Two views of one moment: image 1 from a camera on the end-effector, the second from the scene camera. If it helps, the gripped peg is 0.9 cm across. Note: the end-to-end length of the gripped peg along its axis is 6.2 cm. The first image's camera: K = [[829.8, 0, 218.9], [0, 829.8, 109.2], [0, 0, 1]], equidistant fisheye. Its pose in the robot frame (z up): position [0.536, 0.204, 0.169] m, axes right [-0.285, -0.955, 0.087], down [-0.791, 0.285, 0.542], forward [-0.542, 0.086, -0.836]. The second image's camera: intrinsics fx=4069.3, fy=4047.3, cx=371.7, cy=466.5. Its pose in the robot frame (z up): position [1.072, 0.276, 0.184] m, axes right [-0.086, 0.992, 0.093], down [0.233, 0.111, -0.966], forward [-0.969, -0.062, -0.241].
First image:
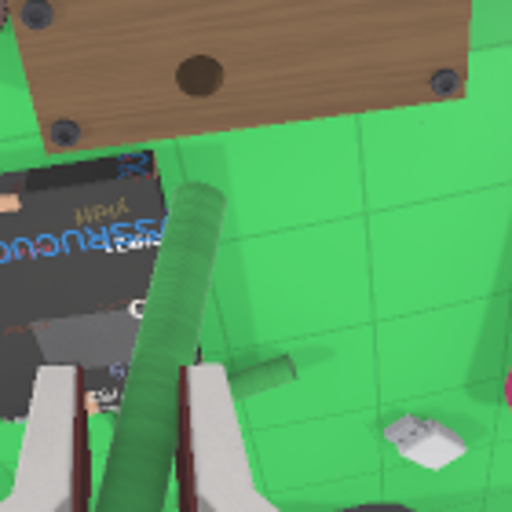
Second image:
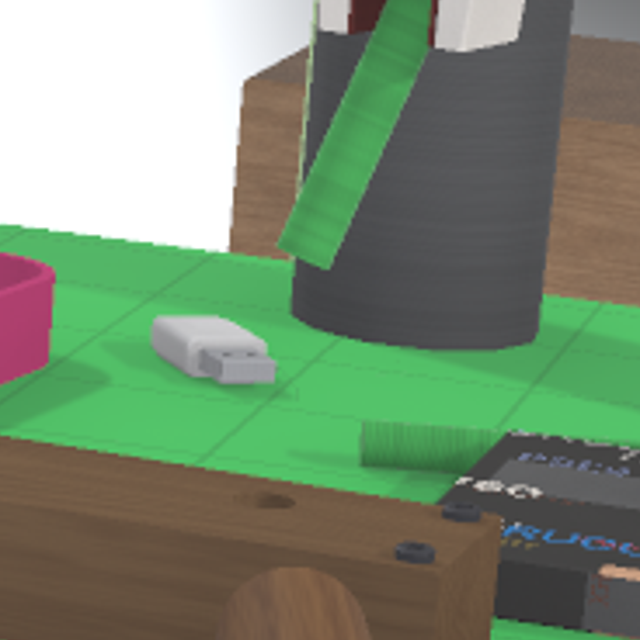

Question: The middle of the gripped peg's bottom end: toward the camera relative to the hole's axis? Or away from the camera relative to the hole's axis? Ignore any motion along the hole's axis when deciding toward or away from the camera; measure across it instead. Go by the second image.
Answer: toward

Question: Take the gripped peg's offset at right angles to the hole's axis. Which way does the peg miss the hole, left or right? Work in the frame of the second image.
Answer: right

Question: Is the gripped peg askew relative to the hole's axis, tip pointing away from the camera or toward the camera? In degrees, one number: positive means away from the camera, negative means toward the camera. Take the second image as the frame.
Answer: -9

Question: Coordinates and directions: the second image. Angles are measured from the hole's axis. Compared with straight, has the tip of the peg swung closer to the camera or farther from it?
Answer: closer

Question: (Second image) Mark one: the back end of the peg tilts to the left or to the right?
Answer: right

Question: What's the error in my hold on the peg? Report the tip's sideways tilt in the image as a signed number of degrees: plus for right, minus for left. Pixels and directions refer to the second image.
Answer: -19°

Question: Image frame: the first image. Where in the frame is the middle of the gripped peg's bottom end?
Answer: (199, 198)

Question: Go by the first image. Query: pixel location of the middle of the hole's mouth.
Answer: (200, 76)

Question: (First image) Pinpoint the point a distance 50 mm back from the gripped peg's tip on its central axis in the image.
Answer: (133, 490)

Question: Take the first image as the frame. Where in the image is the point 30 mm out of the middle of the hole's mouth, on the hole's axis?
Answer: (211, 163)

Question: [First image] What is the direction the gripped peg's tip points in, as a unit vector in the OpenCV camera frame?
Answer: [0.17, -0.74, 0.66]

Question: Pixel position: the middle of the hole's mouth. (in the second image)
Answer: (264, 500)

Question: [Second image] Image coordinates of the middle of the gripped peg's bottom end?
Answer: (302, 258)

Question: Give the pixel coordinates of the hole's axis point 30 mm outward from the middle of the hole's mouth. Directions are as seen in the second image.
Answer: (281, 316)

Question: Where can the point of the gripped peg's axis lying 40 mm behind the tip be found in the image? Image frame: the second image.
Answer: (408, 24)

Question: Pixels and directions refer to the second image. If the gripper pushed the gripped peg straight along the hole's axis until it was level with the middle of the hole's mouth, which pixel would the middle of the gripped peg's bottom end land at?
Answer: (279, 504)

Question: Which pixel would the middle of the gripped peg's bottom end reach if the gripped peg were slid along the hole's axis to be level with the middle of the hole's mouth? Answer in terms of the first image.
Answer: (186, 75)
